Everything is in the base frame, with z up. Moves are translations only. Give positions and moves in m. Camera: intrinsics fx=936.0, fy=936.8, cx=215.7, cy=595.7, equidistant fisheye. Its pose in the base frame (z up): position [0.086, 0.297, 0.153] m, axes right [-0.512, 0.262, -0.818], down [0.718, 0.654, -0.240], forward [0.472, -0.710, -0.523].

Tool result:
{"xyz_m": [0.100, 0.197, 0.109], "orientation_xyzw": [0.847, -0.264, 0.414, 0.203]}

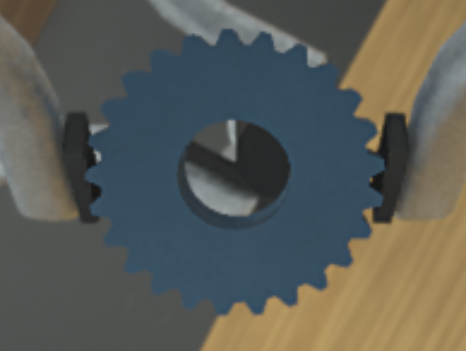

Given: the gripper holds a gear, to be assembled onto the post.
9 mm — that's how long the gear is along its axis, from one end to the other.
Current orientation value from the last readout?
[0.847, -0.264, 0.414, 0.203]
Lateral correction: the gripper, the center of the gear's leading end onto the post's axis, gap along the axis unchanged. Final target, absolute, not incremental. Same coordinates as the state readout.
[0.097, 0.199, 0.104]
